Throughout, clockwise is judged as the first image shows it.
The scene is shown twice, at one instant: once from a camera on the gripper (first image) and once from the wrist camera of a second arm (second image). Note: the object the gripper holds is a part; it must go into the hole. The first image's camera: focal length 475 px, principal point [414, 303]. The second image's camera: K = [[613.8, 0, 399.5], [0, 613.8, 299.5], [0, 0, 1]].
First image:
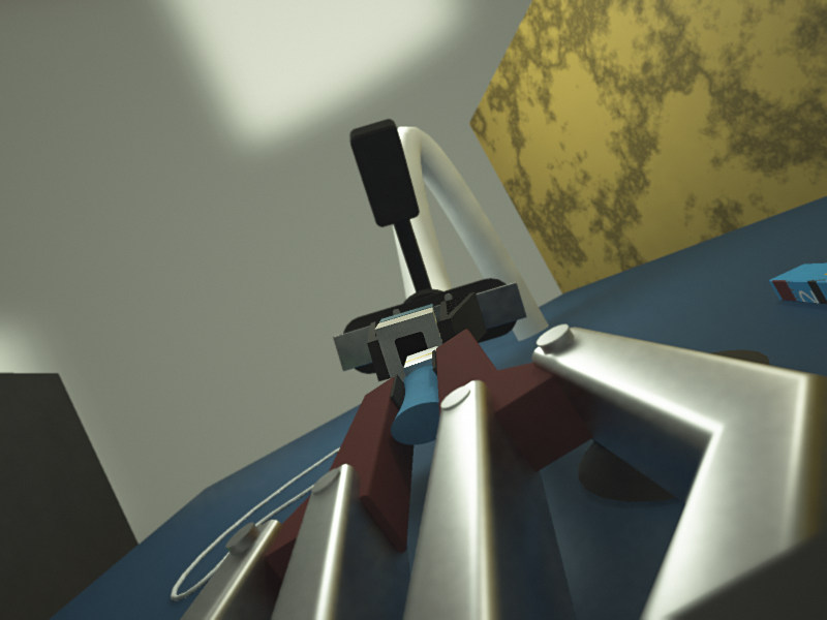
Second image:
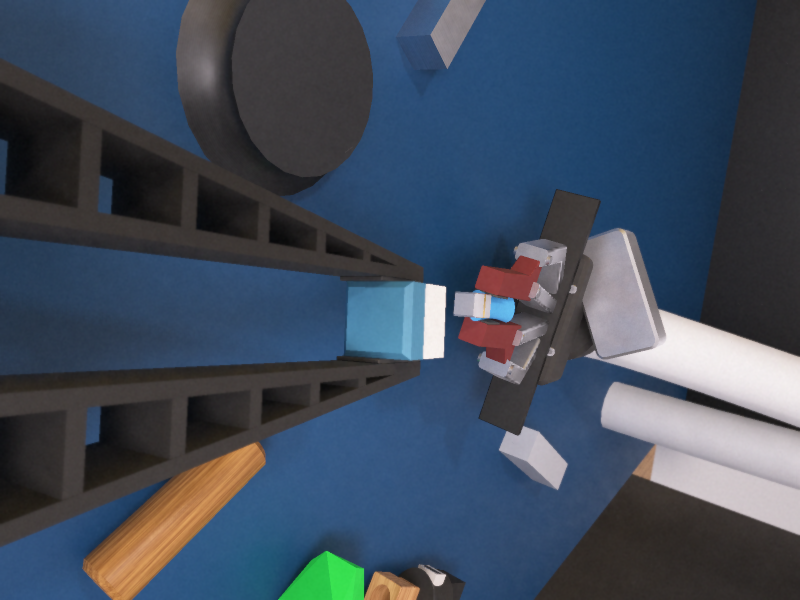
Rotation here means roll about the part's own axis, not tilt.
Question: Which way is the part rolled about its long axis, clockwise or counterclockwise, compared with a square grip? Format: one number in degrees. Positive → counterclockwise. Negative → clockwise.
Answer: -14.4
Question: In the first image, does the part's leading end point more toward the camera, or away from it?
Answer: Away
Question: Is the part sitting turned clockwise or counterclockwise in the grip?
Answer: Clockwise
